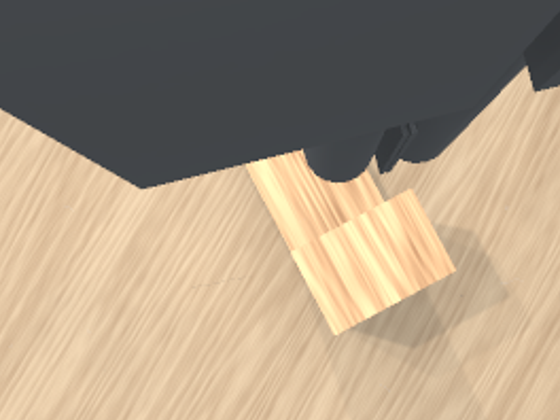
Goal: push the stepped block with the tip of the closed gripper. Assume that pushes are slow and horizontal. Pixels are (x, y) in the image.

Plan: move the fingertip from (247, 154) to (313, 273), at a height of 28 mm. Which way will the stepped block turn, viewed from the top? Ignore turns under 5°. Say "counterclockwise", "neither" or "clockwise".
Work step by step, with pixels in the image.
In the image, it goes mostly down.
The center of mass is at (351, 245).
The push's line passes left of the center of mass.
Pushing down, left of the center of mass, turns it counterclockwise.
Answer: counterclockwise
